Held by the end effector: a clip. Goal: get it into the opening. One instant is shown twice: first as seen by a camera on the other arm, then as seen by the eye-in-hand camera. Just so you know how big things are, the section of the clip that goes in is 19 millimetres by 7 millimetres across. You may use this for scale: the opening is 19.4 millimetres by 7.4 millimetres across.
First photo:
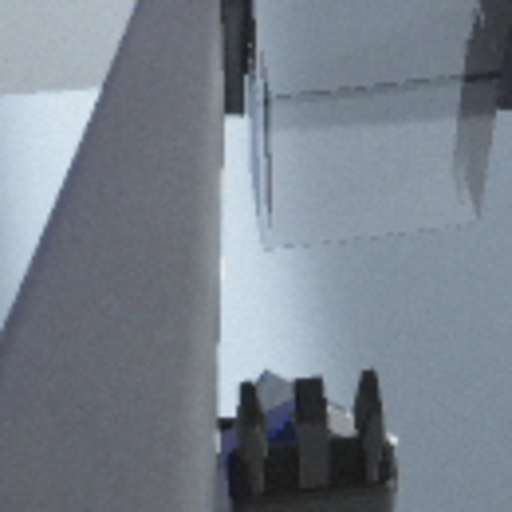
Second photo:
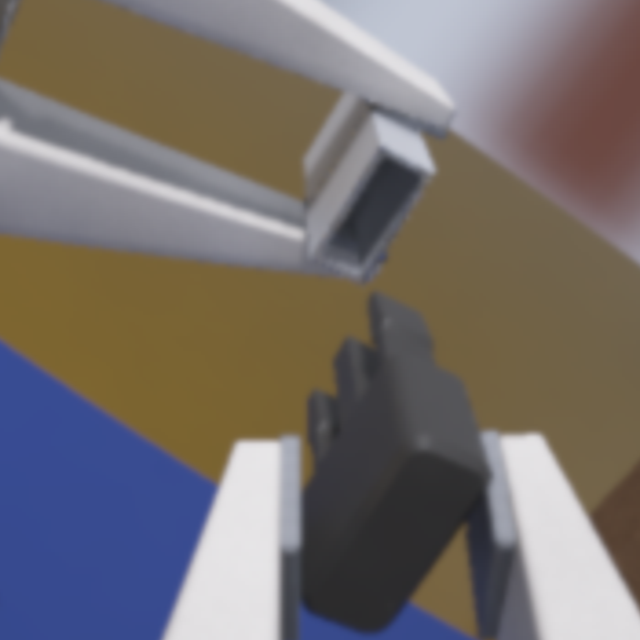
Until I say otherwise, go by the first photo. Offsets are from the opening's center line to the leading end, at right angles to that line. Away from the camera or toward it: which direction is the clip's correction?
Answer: Away from the camera.

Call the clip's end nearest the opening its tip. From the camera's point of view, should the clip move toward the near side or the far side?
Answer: Toward the far side.

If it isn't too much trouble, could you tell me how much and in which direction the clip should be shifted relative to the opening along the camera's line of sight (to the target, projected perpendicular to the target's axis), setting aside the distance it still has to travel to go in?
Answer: 2.2 mm away from the camera

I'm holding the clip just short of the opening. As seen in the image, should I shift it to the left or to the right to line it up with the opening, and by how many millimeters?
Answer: To the right, 4.9 mm

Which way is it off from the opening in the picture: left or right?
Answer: Left
